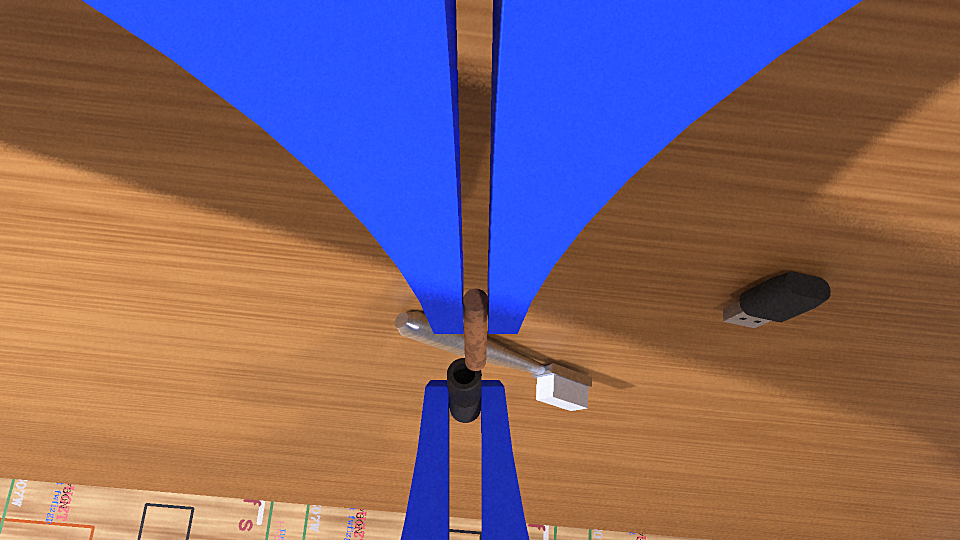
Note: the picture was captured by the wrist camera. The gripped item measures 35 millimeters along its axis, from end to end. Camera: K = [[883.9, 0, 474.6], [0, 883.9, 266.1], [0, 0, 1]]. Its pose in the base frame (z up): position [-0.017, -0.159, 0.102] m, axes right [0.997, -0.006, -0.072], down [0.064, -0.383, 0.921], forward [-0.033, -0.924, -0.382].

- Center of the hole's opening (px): (464, 373)
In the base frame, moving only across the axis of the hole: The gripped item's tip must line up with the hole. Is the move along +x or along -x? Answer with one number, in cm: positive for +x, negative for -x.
-0.28
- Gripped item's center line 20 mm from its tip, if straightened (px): (475, 328)
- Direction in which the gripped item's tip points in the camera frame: [0.00, 0.44, 0.90]
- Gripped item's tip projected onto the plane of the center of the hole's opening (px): (475, 373)
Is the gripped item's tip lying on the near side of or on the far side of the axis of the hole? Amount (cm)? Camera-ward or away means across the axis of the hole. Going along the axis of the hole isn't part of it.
0.01 cm to the near side
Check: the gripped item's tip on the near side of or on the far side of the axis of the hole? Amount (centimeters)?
0.01 cm to the near side
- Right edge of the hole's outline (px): (475, 373)
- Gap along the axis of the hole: 0.91 cm
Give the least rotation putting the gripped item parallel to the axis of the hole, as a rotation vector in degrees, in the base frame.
[0, 0, 0]
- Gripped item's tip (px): (475, 361)
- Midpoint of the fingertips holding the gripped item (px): (475, 308)
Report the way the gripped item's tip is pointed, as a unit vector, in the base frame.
[0.00, -1.00, 0.07]
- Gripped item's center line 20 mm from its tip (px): (475, 328)
